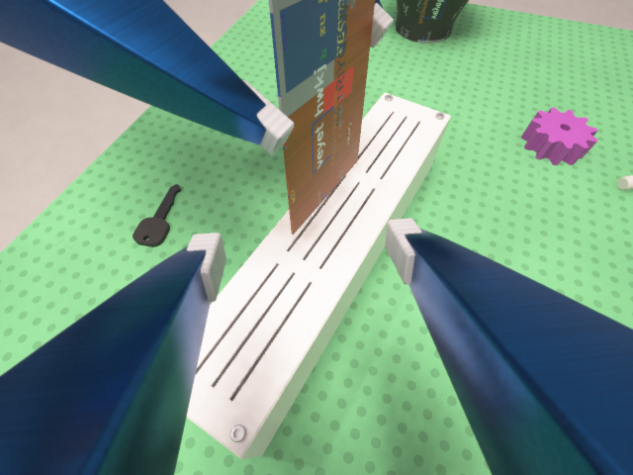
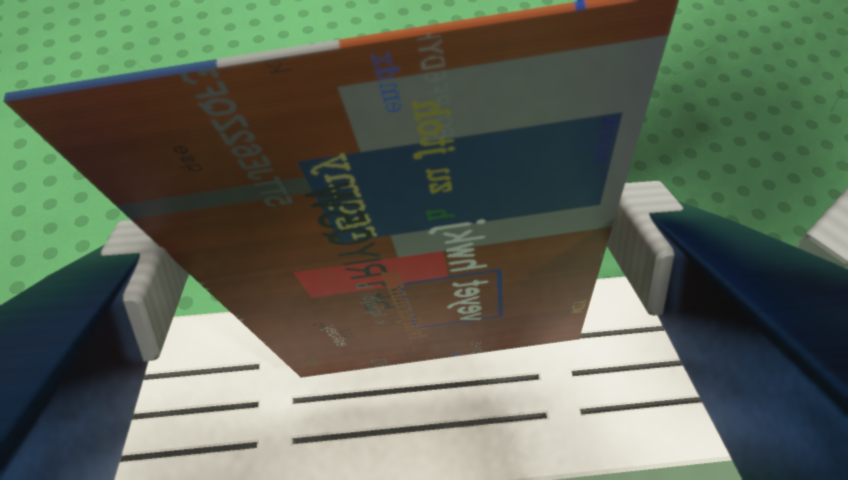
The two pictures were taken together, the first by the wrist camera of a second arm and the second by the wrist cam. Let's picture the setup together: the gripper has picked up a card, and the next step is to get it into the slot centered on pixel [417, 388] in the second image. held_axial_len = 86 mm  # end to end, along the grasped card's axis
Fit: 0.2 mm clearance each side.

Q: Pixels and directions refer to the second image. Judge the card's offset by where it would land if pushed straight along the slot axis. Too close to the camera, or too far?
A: Too close.

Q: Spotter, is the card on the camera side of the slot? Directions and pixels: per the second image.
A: Yes

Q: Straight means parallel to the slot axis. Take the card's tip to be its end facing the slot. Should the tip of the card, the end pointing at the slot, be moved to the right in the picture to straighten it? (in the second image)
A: No

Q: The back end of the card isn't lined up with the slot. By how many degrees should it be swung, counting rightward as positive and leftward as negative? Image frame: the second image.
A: +7°

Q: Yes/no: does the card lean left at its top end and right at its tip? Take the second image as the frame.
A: yes

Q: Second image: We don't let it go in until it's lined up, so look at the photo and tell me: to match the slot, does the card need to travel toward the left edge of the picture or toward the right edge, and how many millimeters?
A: Toward the left edge, 4.2 mm

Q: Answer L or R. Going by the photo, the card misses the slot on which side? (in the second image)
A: R

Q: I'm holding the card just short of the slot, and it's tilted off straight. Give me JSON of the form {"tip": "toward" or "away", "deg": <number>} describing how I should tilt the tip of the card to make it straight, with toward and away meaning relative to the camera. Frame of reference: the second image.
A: {"tip": "toward", "deg": 5}

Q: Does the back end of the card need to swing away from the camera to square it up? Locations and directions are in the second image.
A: Yes
